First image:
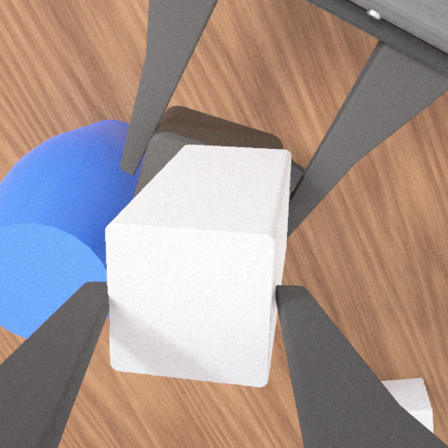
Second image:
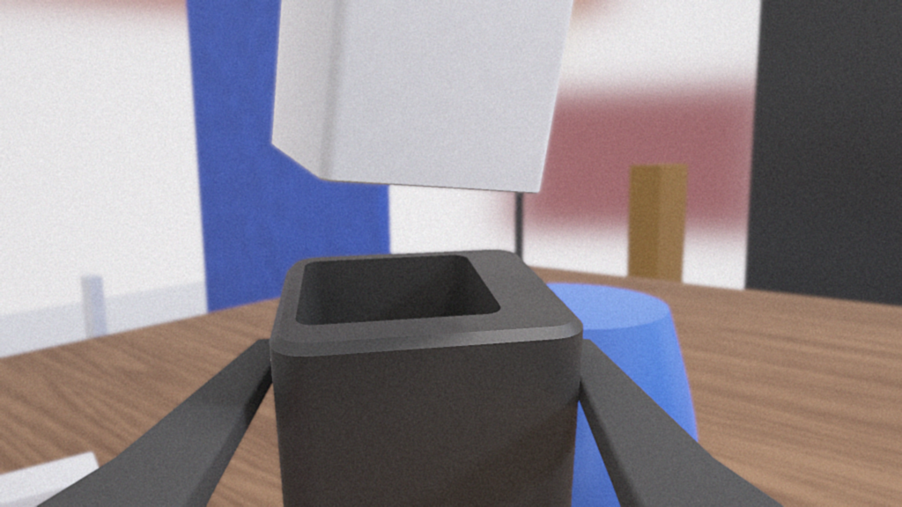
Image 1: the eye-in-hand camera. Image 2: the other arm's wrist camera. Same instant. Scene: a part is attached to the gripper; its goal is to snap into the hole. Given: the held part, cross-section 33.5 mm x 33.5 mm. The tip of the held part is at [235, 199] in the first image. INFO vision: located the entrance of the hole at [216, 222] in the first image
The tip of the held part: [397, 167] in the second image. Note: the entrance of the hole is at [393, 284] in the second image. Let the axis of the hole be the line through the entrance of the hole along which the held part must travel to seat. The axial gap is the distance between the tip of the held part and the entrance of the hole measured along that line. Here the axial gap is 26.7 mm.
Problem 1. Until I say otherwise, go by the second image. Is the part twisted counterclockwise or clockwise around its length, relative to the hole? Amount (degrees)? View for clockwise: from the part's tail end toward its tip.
counterclockwise, 16.4°
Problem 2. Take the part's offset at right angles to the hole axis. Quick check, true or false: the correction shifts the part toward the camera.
False
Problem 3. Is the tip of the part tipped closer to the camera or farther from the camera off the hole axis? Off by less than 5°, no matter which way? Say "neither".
neither
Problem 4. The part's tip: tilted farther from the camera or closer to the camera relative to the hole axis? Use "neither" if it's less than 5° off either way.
neither
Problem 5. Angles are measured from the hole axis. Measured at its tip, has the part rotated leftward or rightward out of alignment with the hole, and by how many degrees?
Leftward, 7.9°
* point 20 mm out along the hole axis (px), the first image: [215, 245]
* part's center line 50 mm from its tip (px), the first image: [207, 262]
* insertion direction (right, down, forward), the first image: [0.03, -0.33, 0.94]
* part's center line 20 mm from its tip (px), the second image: [413, 35]
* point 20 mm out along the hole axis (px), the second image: [391, 186]
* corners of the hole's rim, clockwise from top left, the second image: [305, 261], [465, 254], [505, 313], [294, 326]
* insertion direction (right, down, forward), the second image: [0.00, 0.96, 0.28]
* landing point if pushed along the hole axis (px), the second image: [400, 323]
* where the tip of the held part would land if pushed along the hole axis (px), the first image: [234, 173]
